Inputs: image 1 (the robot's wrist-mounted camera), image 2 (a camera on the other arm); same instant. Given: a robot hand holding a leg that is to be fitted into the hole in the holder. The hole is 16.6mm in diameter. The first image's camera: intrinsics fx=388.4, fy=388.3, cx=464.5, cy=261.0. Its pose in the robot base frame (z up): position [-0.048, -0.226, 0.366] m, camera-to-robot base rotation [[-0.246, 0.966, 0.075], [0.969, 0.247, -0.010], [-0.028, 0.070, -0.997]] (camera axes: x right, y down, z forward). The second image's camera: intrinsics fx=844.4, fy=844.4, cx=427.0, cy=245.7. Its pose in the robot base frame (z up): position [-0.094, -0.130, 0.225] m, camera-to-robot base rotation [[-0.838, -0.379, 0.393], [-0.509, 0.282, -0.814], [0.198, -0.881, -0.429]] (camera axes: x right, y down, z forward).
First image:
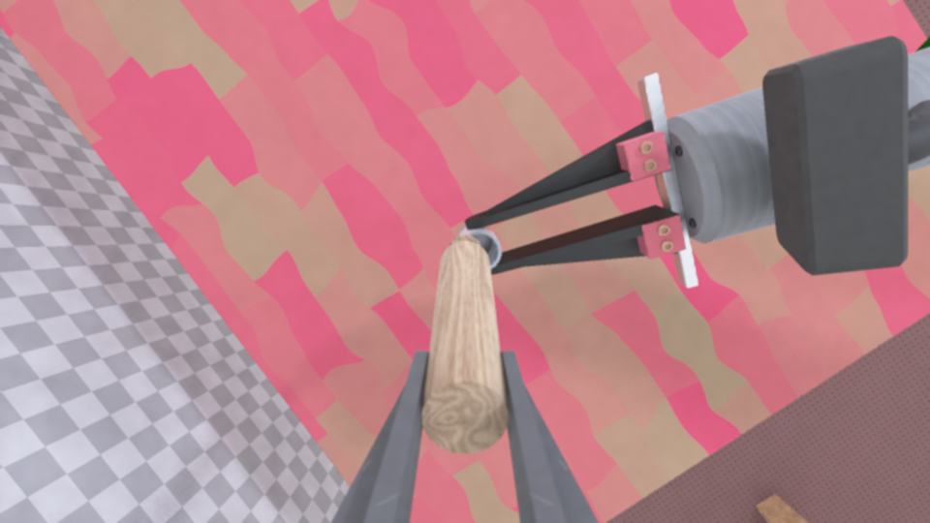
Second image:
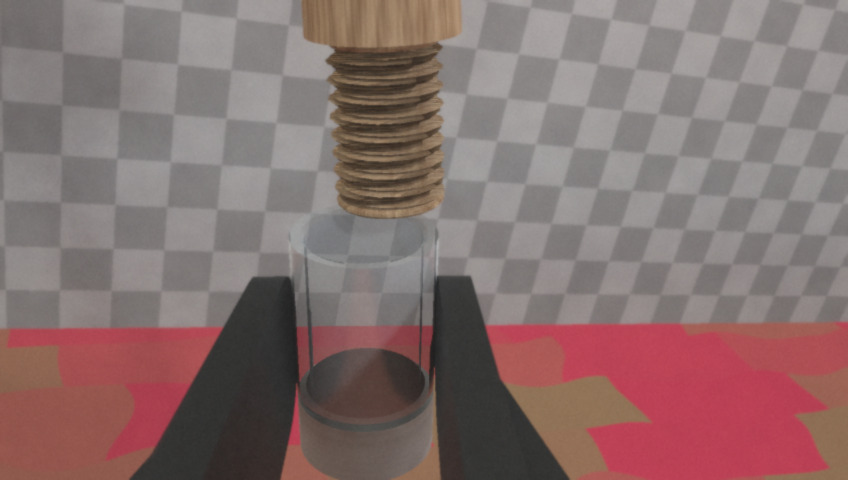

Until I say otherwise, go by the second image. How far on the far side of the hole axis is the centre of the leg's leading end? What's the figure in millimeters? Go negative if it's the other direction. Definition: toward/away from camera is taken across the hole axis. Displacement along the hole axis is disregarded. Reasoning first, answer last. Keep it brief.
The second image: leading end at (390, 200), hole at (363, 233)
The first image: leading end at (464, 250), hole at (480, 251)
Let g be the gap along the axis, d the offset away from the second image's camera, and s the offset to the right in the second image
s ≈ 3.8 mm
In the second image it looks 4.7 mm out along the axis: 0.9 g + 0.44 d - 0.01 s = 4.7
In the first image it looks -6.8 mm across the axis (right is positive): -1.0 d + 0.01 s = -6.8
Solving: g = 1.9 mm, d = 6.8 mm
Answer: 6.8

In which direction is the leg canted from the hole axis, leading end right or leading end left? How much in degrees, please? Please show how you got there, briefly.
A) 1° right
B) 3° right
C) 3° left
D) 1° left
Leading end at (390, 200)
20 mm back along its center line: (384, 61)
If it were straight, that would be at (391, 63)
The difference has a component of 6.8 px left
At about 7.45 px/mm, that's 6.8 / 7.45 = 0.9 mm
Its rear end leans asin(0.9 / 20) = 3° that way, so its leading end points right
Answer: B

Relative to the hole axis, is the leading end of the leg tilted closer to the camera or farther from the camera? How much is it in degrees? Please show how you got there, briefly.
Leading end at (390, 200)
20 mm back along its center line: (384, 61)
If it were straight, that would be at (391, 63)
The difference has a component of 2.2 px farther from the camera
At about 1.92 px/mm, that's 2.2 / 1.92 = 1.1 mm
Its rear end leans asin(1.1 / 20) = 3° that way, so its leading end points closer to the camera
Answer: Closer, 3°

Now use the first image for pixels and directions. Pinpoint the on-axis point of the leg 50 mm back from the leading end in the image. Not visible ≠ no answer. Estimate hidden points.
(464, 286)

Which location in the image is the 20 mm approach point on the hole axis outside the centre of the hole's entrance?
(484, 261)

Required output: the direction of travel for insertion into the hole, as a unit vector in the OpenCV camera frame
[-0.04, -0.23, 0.97]

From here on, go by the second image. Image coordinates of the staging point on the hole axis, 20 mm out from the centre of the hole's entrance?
(362, 91)

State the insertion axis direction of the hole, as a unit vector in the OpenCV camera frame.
[-0.02, 0.89, 0.45]

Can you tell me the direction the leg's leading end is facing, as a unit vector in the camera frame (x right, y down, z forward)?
[0.03, 0.92, 0.40]

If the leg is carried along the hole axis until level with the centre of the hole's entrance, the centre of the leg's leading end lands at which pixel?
(390, 212)

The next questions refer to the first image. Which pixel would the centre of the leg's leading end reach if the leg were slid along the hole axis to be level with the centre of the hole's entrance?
(464, 249)

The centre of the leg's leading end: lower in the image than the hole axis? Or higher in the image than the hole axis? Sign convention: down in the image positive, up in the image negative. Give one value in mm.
-1.2

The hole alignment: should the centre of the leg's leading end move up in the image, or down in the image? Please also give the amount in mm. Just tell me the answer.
Down, 1.2 mm

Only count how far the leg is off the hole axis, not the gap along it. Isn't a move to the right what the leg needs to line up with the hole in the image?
Yes
